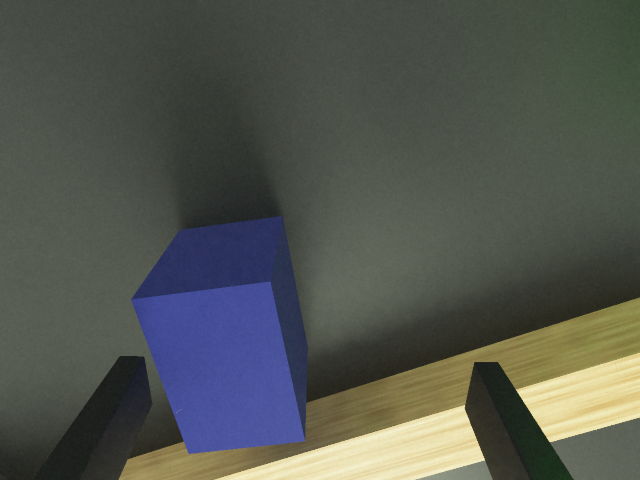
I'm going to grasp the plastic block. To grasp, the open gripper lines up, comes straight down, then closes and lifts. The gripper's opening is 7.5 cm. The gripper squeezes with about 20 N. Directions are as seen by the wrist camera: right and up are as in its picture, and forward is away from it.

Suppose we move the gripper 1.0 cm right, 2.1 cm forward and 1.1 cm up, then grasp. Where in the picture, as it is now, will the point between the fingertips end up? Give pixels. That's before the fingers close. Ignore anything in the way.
(347, 320)

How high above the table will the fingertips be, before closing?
1.8 cm

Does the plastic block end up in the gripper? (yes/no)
no

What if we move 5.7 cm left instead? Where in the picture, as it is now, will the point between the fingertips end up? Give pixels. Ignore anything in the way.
(67, 383)

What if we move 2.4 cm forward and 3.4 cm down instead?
(311, 474)

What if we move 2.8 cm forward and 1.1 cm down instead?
(311, 389)

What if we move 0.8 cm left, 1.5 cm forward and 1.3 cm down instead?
(279, 415)

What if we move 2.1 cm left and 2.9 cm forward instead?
(240, 353)

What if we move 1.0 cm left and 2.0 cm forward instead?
(275, 361)

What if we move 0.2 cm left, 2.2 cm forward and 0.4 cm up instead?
(305, 344)
